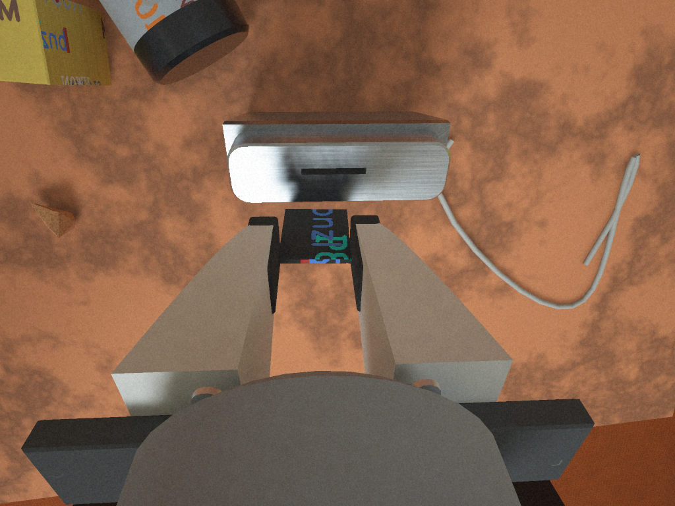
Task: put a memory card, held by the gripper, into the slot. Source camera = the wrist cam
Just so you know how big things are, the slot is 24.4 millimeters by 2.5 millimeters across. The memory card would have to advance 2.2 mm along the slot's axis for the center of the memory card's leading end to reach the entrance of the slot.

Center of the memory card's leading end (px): (316, 211)
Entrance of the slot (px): (333, 171)
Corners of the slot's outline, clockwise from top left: (300, 168), (366, 167), (365, 174), (301, 174)
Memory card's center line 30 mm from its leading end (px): (314, 257)
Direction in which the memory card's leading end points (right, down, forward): [-0.03, -0.61, 0.80]
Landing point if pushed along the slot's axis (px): (316, 208)
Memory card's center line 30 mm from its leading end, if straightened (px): (317, 254)

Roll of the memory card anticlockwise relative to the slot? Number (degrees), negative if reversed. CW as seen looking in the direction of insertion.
0

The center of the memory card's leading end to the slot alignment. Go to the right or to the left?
Right

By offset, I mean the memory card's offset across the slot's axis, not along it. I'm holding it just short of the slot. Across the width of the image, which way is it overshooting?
To the left.

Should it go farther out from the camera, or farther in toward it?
Farther in toward the camera, 15.1 mm.

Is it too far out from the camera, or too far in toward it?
Too far out from the camera, 15.1 mm.
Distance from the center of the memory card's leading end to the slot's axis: 17.0 mm
